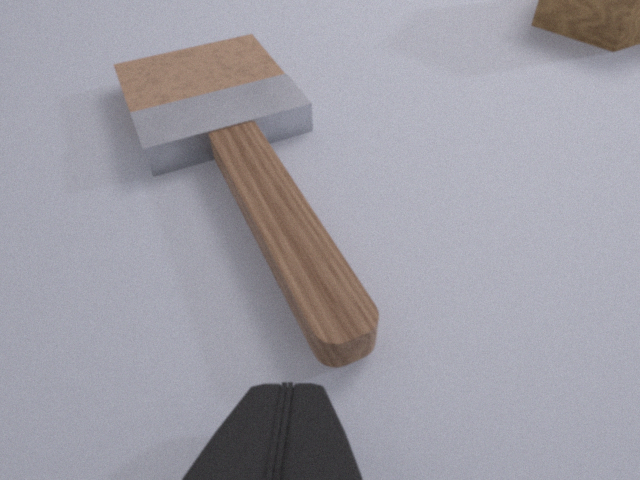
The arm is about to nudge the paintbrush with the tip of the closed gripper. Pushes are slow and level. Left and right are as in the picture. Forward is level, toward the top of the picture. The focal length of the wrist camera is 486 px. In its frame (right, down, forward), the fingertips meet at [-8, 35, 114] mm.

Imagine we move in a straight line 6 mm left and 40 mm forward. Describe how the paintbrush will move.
It slides along with almost no turn.
